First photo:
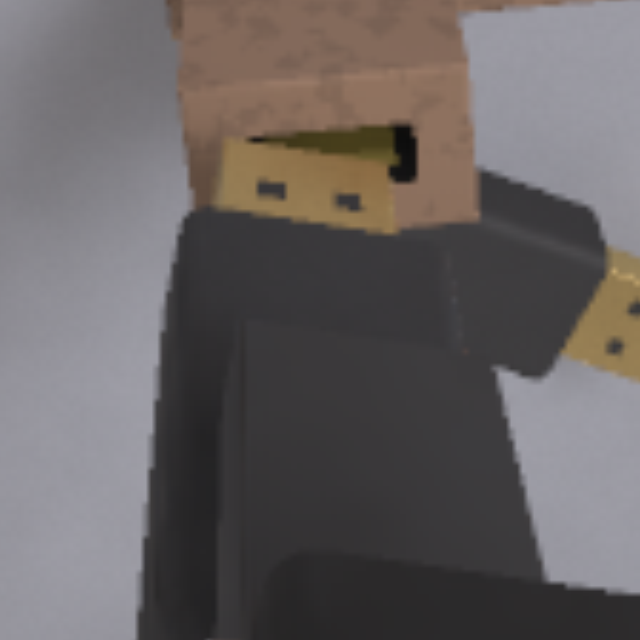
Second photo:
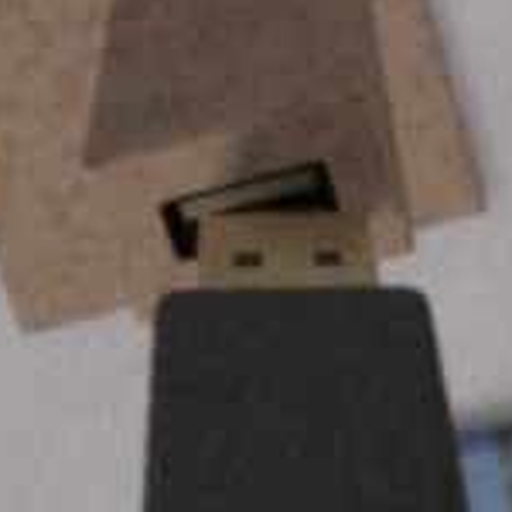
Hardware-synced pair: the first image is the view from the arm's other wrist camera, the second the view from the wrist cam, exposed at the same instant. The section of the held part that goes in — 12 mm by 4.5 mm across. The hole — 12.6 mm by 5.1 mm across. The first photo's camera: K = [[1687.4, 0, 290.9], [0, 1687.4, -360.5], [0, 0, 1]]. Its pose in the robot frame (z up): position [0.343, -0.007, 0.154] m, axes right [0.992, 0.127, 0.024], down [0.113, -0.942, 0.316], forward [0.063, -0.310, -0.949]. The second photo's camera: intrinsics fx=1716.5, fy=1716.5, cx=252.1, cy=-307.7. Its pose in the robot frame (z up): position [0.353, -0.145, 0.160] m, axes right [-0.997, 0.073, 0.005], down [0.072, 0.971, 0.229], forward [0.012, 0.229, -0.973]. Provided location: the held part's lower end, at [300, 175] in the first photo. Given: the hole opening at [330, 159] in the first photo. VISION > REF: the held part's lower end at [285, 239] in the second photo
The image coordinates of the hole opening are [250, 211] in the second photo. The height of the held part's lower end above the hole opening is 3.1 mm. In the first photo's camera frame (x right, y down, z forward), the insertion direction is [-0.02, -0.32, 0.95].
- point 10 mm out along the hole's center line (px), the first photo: [337, 249]
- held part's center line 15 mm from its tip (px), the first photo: [306, 313]
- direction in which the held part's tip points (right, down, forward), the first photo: [-0.02, -0.27, 0.96]
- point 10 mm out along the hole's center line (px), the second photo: [250, 290]
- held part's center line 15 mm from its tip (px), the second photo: [294, 379]
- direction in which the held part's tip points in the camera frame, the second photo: [-0.02, -0.27, 0.96]
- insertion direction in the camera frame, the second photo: [0.00, -0.23, 0.97]
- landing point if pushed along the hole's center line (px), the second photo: [284, 216]
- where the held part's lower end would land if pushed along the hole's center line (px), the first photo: [299, 149]
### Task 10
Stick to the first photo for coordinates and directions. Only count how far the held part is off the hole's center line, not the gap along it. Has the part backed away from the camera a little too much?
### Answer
No
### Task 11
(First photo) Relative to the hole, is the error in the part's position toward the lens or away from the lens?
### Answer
Toward the lens
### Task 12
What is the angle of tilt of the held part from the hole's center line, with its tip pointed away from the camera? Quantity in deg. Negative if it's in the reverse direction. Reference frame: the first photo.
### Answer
2.7
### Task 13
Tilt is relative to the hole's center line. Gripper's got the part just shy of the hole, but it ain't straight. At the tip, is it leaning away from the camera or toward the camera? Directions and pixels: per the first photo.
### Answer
Away
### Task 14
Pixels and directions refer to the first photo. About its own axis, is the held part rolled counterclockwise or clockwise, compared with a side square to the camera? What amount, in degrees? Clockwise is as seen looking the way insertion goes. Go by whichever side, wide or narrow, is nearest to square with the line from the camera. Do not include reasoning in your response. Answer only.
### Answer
clockwise, 13.1°
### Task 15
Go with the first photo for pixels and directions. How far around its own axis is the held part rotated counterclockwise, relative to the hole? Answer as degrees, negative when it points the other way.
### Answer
-16.1
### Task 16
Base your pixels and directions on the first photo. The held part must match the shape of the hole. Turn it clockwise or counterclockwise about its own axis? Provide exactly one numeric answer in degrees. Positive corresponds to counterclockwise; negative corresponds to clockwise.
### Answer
16.1
